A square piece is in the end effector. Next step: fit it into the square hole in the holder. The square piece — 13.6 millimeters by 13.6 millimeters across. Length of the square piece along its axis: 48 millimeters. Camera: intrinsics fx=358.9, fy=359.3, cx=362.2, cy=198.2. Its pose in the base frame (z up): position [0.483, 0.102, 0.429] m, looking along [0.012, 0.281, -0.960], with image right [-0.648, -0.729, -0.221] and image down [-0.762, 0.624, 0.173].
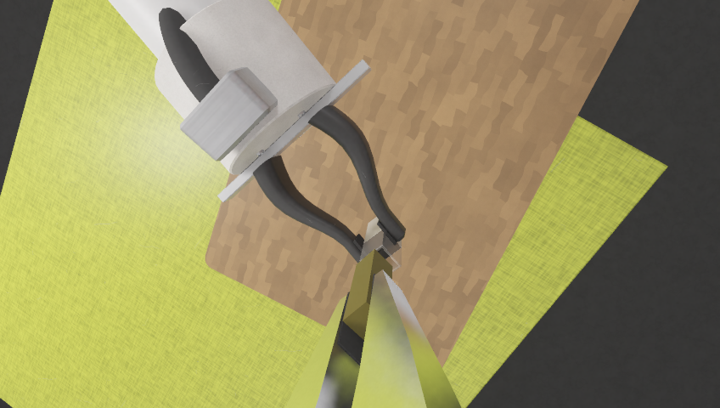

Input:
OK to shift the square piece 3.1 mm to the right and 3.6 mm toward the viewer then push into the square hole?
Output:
No. That move goes the wrong way. Twist the square piece 4.1° clockwise, as seen from its tail end. Shift the square piece 3.1 mm to the right and 3.6 mm away from the viewer. Then guide it straight in.
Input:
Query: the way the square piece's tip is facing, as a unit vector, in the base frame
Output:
[0.18, 0.00, -0.98]
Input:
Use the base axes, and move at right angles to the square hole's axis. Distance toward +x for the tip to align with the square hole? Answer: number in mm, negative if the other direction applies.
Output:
-4.6
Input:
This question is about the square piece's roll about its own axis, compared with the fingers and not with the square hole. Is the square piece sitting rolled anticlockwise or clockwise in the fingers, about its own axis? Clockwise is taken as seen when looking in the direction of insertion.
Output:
Anticlockwise
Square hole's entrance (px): (380, 264)
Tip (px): (374, 265)
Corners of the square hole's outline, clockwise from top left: (362, 262), (382, 247), (398, 266), (378, 279)
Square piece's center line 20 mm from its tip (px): (371, 285)
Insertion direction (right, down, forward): [0.10, -0.31, 0.95]
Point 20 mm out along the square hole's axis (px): (378, 283)
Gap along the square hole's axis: 8.9 mm
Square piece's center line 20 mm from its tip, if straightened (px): (371, 285)
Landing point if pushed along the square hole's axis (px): (375, 257)
